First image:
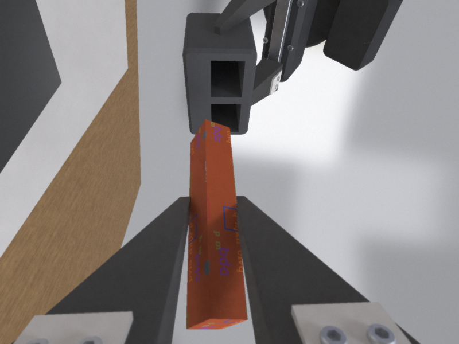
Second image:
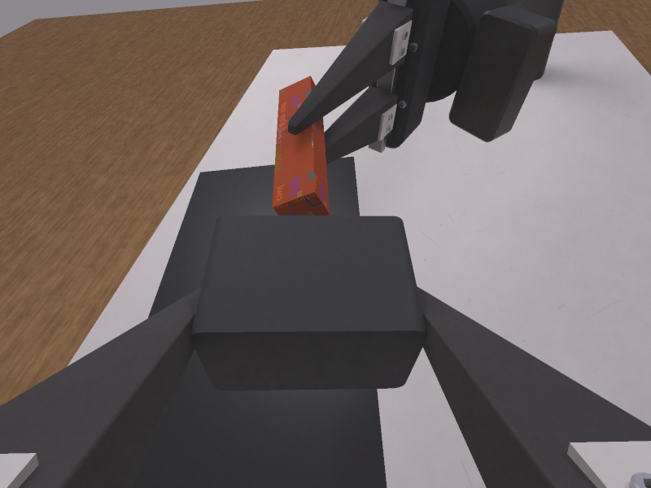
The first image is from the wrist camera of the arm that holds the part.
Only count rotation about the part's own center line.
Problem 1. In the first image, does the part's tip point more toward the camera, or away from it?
Away

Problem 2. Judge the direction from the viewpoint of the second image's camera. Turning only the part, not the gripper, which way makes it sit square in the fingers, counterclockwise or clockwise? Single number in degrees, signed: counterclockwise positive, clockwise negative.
-26.3
